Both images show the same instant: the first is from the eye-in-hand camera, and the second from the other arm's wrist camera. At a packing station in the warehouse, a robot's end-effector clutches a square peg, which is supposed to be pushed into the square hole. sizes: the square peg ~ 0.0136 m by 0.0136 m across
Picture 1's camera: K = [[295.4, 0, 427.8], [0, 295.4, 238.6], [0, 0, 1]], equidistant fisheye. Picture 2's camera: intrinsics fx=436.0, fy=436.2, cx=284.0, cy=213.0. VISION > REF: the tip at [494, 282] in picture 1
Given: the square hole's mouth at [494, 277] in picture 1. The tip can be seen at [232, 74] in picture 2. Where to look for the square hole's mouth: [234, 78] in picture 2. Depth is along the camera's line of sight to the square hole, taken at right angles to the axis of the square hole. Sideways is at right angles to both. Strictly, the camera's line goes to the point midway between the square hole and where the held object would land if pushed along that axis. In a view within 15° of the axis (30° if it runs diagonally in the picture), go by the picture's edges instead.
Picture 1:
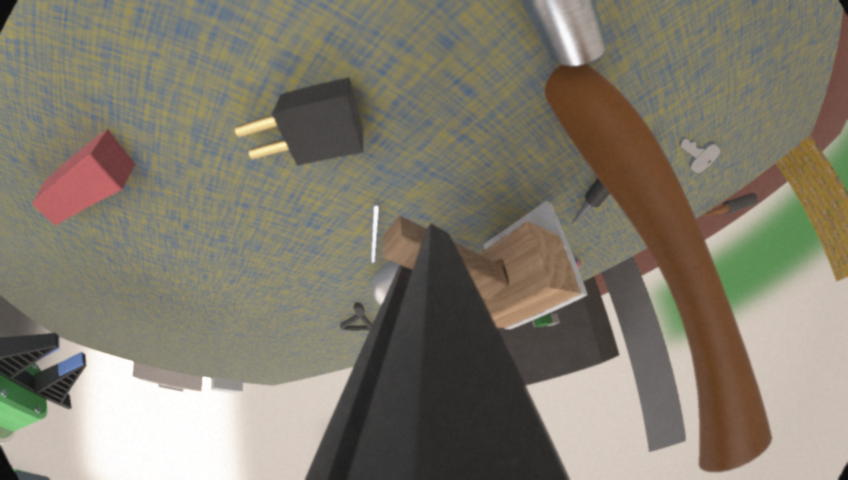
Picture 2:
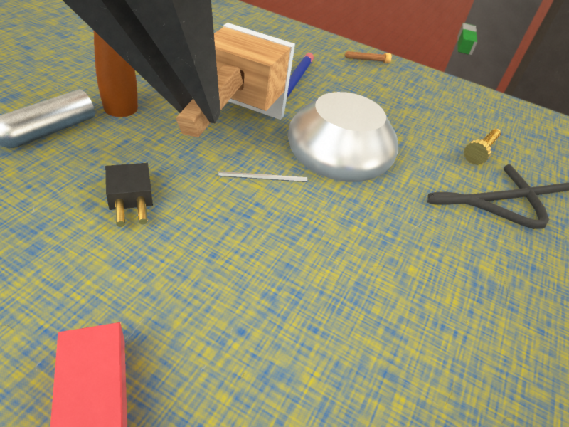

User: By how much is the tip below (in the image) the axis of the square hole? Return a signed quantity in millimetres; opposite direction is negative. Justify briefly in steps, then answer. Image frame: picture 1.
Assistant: Tip at [494, 282], square hole at [494, 277]
Gap along the axis ≈ 1.7 mm
Pushed straight in, it lands at [496, 282]
Its miss has a component of 5.4 px toward the bottom of the picture
Scale that way ≈ 2.01 px/mm
Offset = 5.4 / 2.01 = 2.7 mm
Answer: 2.7
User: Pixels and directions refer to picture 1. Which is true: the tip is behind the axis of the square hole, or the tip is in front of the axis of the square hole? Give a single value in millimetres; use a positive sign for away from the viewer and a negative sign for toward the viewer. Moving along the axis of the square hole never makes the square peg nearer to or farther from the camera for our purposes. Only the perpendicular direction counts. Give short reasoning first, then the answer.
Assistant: Picture 1: tip at [494, 282], square hole at [494, 277]
Picture 2: tip at [232, 74], square hole at [234, 78]
Let g be the gap along the axis, d the offset away from picture 1's camera, and s the offset downward in picture 1
s ≈ 2.7 mm
In picture 1 it looks -0.4 mm out along the axis: 0.66 g + 0.75 d - 0.01 s = -0.4
In picture 2 it looks -2.4 mm across the axis (down is positive): 0.99 d - 0.13 s = -2.4
Solving: g = 1.8 mm, d = -2.1 mm
Answer: -2.1
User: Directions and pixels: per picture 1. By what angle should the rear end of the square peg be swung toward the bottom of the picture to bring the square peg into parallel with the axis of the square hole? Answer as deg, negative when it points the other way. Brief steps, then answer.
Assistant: Tip at [494, 282]
50 mm back along its center line: [410, 244]
If it were straight, that would be at [409, 266]
The difference has a component of 22.1 px toward the top of the picture
At about 2.55 px/mm, that's 22.1 / 2.55 = 8.7 mm
Its rear end leans asin(8.7 / 50) = 10° that way, so its tip points toward the bottom of the picture
Answer: 10
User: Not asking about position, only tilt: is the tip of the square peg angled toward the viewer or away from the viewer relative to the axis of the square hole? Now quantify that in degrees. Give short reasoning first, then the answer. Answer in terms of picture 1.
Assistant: If it were straight, the square peg would be seen about 41° from end-on
It's seen about 47° from end-on
Its rear end leans 47 - 41 = 6° away from the viewer, so its tip points toward the viewer
Answer: Toward, 6°
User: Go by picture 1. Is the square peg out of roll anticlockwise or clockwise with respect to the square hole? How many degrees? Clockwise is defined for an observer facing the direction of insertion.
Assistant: Anticlockwise, 12°
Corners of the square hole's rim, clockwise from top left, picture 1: [480, 269], [502, 256], [510, 284], [487, 297]
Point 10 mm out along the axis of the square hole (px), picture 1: [481, 274]
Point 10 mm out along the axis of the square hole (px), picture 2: [227, 83]
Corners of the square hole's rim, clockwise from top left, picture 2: [224, 64], [244, 71], [243, 91], [223, 84]
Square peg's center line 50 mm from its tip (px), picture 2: [195, 118]
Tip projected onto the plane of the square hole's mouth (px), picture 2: [233, 73]
